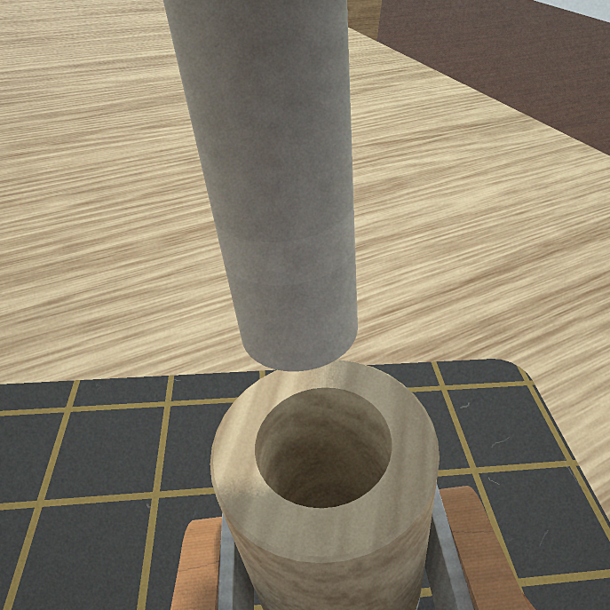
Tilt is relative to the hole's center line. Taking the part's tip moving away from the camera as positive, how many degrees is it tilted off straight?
-2°
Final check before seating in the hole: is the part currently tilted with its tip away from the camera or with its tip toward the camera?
It is tilted with its tip 2° toward the camera.
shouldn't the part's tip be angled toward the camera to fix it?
no
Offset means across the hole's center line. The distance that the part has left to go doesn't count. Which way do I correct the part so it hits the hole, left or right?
right
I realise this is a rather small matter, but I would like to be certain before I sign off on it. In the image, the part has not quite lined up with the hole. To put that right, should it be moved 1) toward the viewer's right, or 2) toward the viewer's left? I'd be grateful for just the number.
1
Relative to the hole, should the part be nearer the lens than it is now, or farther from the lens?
Farther
